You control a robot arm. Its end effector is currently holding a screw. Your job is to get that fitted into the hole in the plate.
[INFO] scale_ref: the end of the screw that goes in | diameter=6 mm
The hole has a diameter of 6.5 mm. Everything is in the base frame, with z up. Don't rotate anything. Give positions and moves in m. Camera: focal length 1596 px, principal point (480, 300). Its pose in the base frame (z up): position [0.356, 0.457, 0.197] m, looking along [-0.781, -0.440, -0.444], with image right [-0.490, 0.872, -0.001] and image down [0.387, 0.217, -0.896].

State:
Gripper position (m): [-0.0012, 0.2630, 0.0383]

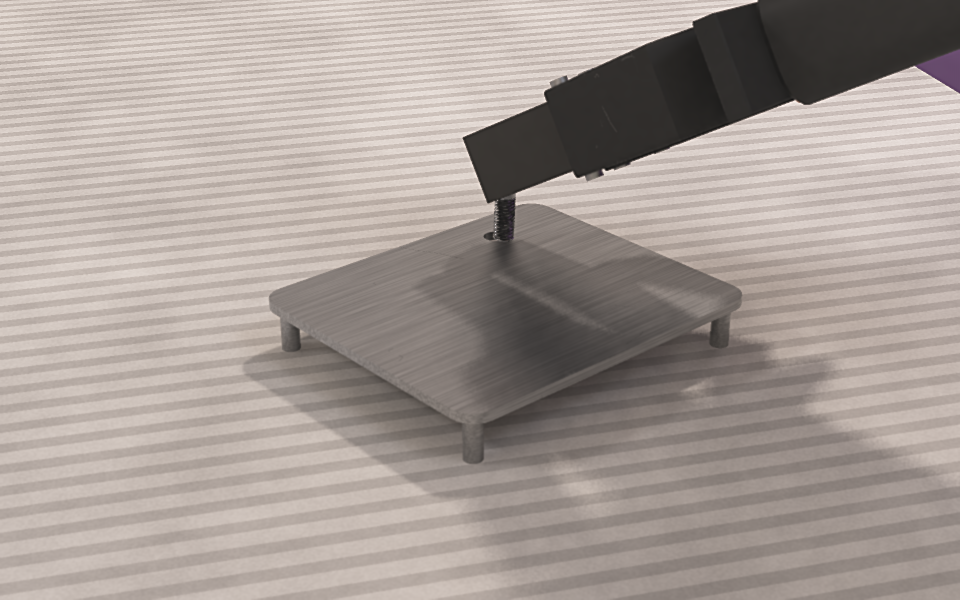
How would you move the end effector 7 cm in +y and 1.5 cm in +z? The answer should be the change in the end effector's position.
[0.0000, 0.0700, 0.0150]
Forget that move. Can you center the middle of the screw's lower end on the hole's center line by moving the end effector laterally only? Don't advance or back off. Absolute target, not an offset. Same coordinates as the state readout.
[-0.0031, 0.2593, 0.0383]
